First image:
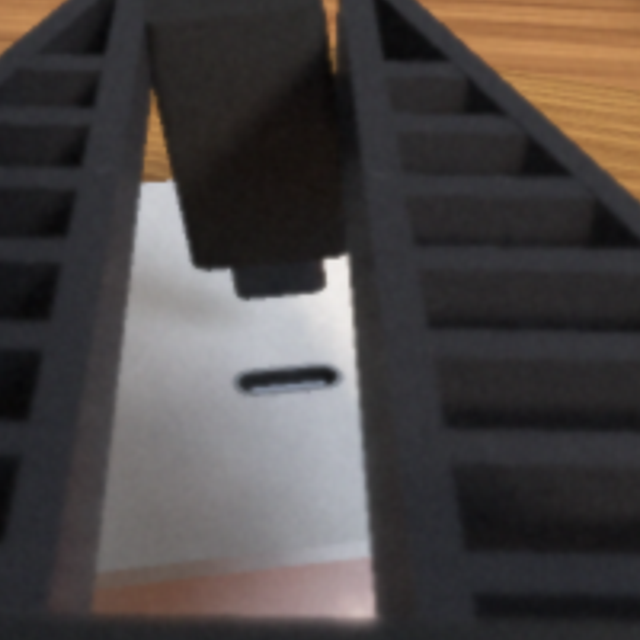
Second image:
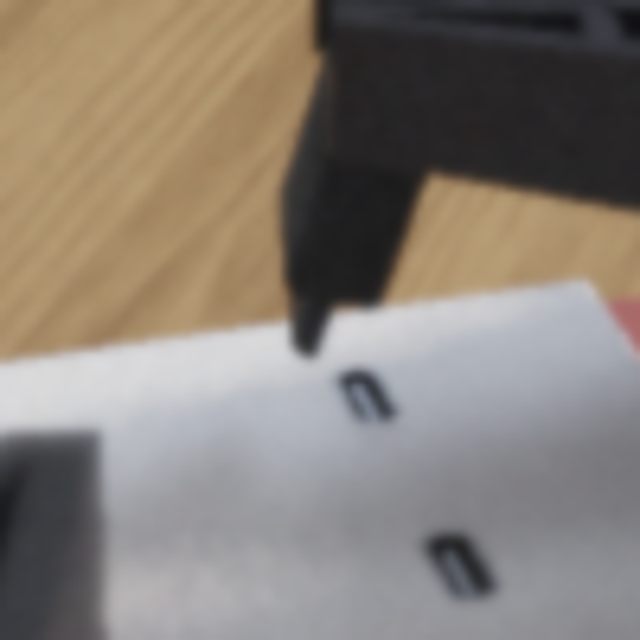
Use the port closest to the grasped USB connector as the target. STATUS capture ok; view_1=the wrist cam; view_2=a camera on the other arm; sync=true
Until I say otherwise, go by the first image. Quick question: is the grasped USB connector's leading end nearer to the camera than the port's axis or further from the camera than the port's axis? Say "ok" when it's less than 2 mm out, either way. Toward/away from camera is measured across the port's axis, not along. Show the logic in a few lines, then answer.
The first image: bottom at (281, 288), port at (288, 379)
The second image: bottom at (302, 330), port at (366, 396)
Let g be the gap along the axis, d the offset away from the first image's camera, and s the offset to the right in the first image
s ≈ -0.8 mm
In the first image it looks 8.0 mm out along the axis: 0.83 g + 0.56 d = 8.0
In the second image it looks -4.7 mm across the axis (right is positive): -1.0 d - 0.03 s = -4.7
Solving: g = 6.5 mm, d = 4.7 mm
Answer: further
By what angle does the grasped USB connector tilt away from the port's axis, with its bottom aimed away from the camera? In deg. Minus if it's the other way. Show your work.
If it were straight, the grasped USB connector would be seen about 59° from end-on
It's seen about 42° from end-on
Its top leans 59 - 42 = 17° nearer to the camera, so its bottom points further from the camera
Answer: 17
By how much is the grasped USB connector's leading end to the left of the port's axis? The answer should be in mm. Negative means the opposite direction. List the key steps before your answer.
Bottom at (281, 288), port at (288, 379)
Gap along the axis ≈ 6.4 mm
Pushed straight in, it lands at (280, 349)
Its miss has a component of 8.6 px to the left
Scale that way ≈ 11.2 px/mm
Offset = 8.6 / 11.2 = 0.8 mm
Answer: 0.8
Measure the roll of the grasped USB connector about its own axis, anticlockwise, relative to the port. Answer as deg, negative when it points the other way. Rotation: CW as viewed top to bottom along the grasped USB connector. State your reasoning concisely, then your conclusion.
Across its bottom, its midline runs from (235, 292) to (326, 283)
Matched to the port, that would run from (236, 298) to (325, 277)
So it's rolled about 11° clockwise
Answer: -11
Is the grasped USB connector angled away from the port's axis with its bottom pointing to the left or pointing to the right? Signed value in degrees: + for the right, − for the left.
7
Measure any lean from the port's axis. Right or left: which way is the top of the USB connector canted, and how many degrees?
Left, 7 degrees
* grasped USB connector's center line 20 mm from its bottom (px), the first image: (252, 123)
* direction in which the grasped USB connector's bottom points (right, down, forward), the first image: [0.12, 0.76, 0.64]
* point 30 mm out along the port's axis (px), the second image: (355, 35)
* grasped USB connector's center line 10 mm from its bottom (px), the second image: (338, 224)
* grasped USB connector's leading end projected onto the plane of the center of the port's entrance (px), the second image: (305, 403)
